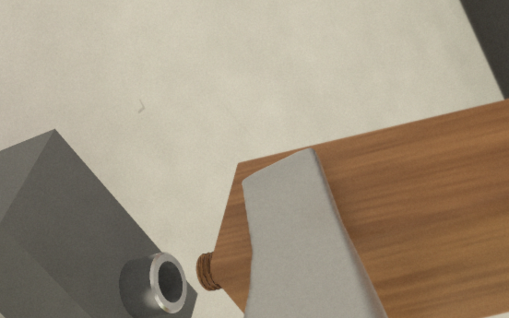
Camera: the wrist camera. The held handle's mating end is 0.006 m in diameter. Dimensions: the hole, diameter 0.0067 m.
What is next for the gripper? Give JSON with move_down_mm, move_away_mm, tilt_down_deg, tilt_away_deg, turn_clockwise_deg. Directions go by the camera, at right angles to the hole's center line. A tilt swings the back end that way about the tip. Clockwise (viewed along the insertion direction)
{"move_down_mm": 0.1, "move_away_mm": -0.1, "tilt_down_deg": 0, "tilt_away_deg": 0, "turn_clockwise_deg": 0}
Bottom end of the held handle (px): (205, 272)
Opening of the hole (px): (170, 281)
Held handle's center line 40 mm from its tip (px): (449, 215)
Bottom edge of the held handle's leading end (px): (210, 291)
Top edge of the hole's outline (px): (166, 261)
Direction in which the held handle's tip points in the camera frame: [-0.80, 0.34, 0.49]
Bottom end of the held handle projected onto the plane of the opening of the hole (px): (170, 281)
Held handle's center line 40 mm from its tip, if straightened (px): (449, 214)
